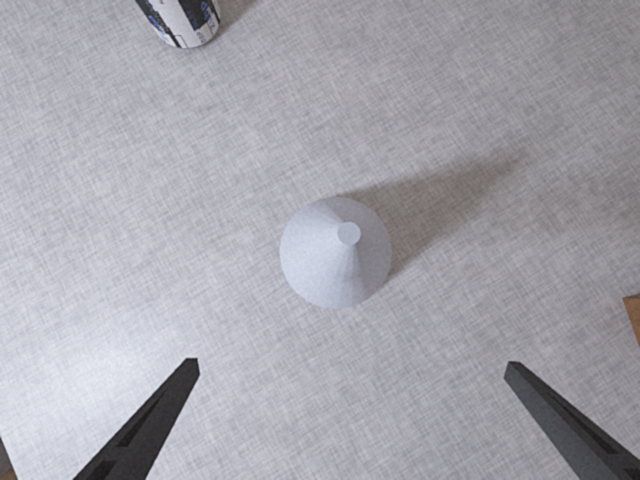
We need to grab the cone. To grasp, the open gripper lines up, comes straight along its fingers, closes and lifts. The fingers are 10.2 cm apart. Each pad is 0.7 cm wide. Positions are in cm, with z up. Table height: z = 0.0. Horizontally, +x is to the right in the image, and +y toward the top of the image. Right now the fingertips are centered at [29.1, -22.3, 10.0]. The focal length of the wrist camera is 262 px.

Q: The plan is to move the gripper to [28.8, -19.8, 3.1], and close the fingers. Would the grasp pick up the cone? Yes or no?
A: No
